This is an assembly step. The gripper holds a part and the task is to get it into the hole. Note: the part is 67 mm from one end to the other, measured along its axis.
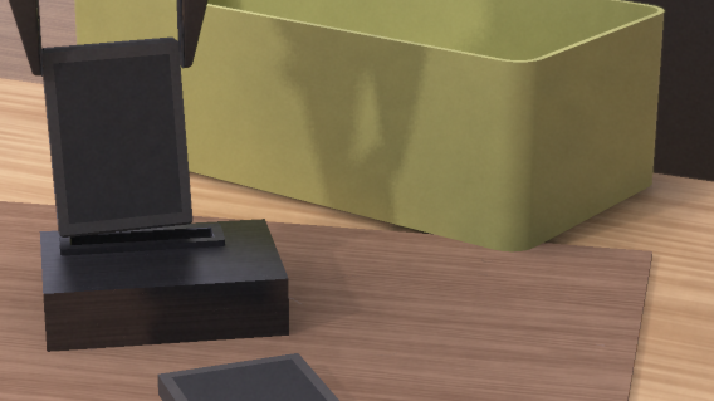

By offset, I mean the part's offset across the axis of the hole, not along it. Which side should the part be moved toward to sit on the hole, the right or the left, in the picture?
right
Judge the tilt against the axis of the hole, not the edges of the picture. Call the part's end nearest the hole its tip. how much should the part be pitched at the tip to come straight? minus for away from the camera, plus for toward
-7°
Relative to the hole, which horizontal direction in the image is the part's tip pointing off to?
Right
